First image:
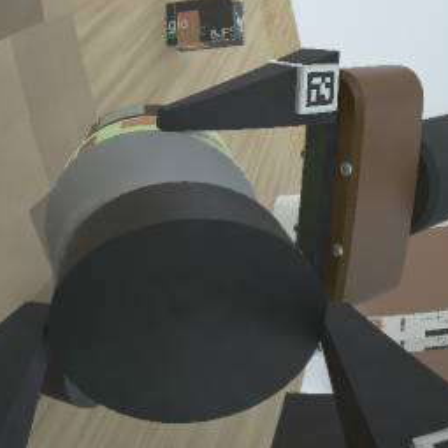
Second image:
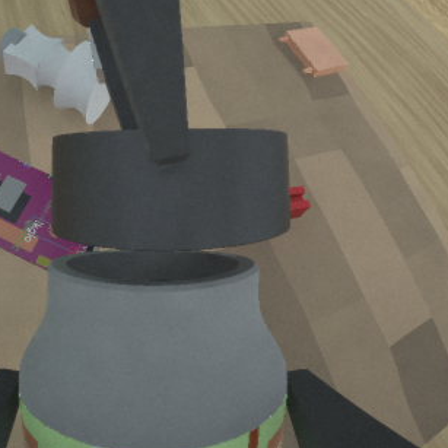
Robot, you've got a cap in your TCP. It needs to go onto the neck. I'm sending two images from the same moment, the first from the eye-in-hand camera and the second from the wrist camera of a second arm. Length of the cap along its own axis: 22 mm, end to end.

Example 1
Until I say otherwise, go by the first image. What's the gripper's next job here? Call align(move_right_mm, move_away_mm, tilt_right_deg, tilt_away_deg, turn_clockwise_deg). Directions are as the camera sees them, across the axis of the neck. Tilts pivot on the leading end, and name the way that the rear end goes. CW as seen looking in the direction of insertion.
align(-6.1, 3.8, -2, -1, 0)
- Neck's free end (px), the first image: (155,280)
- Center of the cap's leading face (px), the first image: (179,284)
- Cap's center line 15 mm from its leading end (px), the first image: (186,317)
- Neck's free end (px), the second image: (152,263)
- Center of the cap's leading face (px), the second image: (170,230)
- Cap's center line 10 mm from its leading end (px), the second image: (170,190)
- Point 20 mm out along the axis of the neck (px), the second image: (152,188)
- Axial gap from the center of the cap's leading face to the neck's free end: 9 mm
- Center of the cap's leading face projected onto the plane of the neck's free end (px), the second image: (170,267)
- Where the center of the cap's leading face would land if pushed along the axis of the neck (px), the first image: (177,267)
